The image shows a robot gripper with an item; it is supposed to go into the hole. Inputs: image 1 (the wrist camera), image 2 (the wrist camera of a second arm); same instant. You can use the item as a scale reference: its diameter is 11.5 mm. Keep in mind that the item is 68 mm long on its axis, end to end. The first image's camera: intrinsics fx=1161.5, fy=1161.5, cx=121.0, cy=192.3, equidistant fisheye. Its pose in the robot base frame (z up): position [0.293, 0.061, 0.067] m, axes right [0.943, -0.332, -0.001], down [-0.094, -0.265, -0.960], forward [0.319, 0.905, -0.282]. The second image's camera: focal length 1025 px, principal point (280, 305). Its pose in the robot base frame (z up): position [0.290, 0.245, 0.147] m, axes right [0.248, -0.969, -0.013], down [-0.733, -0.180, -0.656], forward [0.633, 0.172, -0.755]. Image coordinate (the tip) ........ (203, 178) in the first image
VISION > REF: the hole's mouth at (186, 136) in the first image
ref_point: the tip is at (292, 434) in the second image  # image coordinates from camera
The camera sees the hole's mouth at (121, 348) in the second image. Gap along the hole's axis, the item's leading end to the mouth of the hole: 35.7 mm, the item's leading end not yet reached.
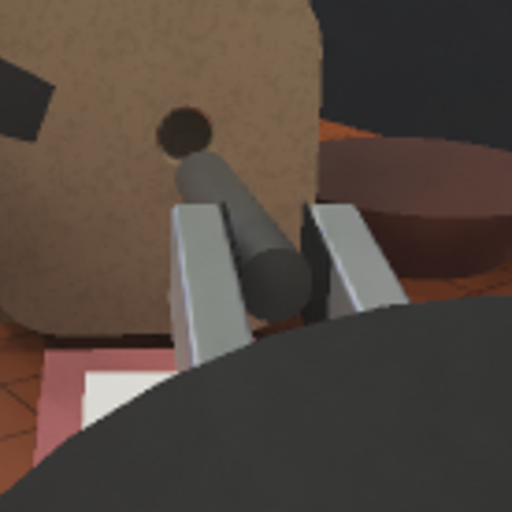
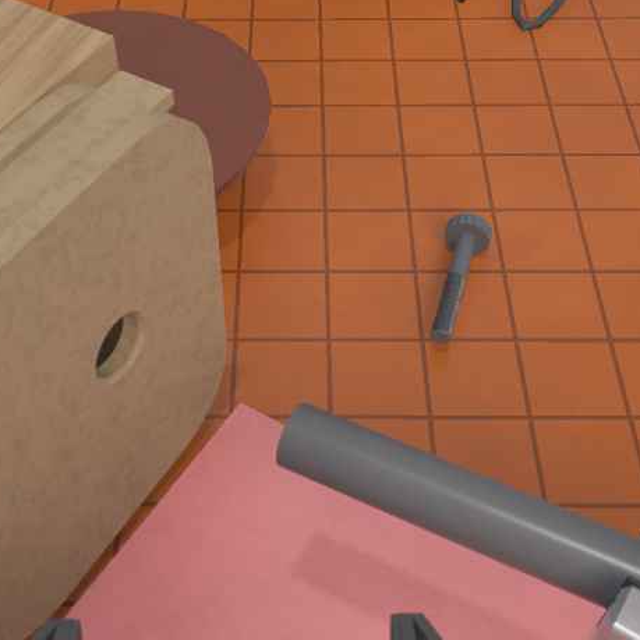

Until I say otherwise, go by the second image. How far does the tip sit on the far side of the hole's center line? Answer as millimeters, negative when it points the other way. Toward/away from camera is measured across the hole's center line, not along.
0.0
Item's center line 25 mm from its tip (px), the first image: (224, 210)
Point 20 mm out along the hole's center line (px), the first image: (194, 158)
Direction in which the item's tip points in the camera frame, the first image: [-0.09, -0.24, 0.97]
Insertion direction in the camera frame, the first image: [-0.04, -0.28, 0.96]
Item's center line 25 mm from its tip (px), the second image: (431, 493)
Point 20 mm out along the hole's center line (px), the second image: (213, 395)
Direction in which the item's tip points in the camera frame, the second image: [-0.88, -0.33, 0.35]
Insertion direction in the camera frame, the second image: [-0.85, -0.39, 0.35]
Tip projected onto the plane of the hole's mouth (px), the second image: (121, 347)
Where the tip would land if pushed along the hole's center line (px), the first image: (186, 137)
